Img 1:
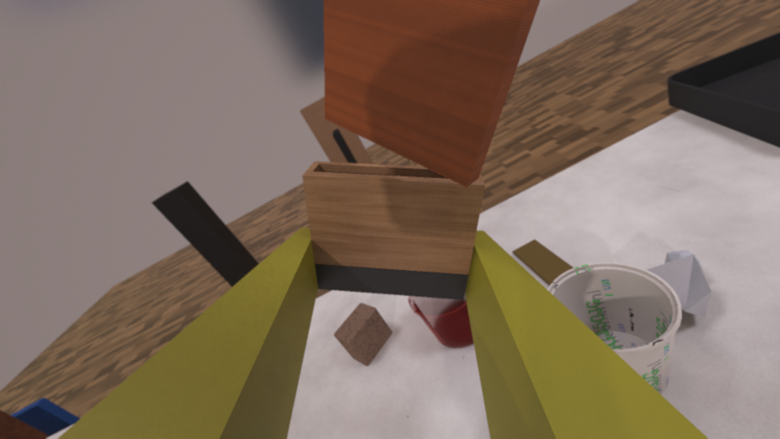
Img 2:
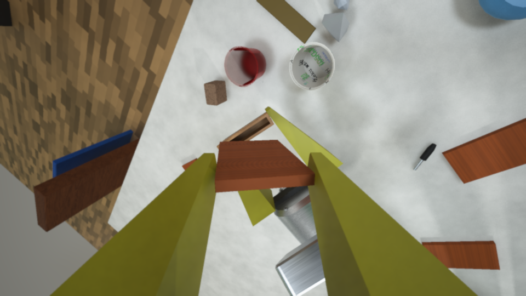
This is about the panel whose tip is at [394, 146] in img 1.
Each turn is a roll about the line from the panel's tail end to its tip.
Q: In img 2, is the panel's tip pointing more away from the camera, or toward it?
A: Away
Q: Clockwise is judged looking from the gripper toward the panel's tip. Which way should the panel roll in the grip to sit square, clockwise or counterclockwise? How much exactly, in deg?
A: 0°
